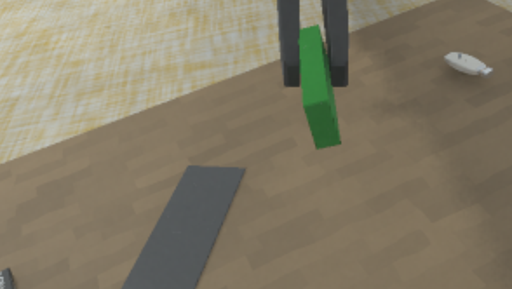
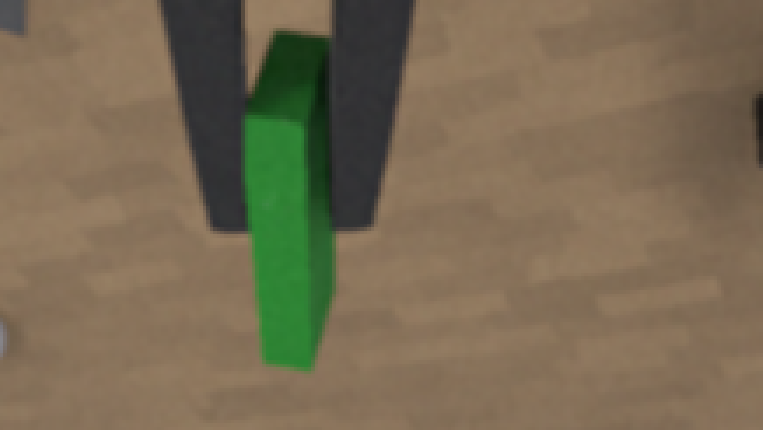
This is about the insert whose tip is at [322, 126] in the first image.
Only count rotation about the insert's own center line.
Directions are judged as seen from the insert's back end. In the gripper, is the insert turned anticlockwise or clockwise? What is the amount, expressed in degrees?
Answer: Clockwise, 14 degrees

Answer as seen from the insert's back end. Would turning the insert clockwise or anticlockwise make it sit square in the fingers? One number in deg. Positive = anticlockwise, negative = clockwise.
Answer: 14
